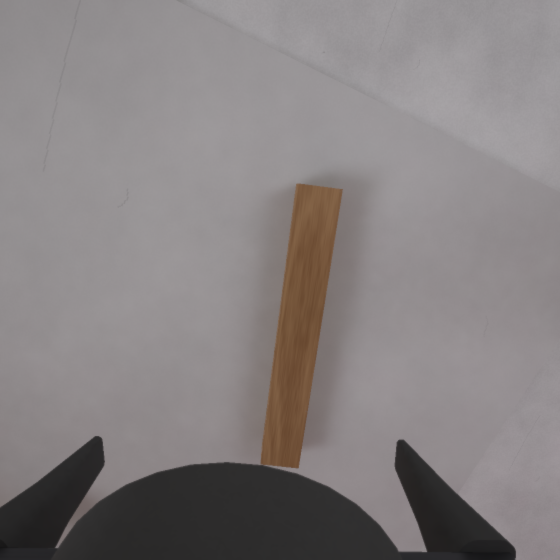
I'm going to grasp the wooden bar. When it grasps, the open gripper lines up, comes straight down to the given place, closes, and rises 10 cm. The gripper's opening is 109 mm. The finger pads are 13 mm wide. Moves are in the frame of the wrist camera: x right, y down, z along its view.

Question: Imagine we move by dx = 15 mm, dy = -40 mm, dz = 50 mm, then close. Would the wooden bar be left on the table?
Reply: Yes.

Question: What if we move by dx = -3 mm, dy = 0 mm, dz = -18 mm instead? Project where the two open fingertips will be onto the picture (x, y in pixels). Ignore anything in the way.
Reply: (68, 474) and (403, 478)

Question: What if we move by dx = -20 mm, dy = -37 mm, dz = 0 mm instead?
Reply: (50, 350) and (342, 354)

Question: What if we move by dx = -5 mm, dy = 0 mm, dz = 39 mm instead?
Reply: (130, 414) and (360, 416)
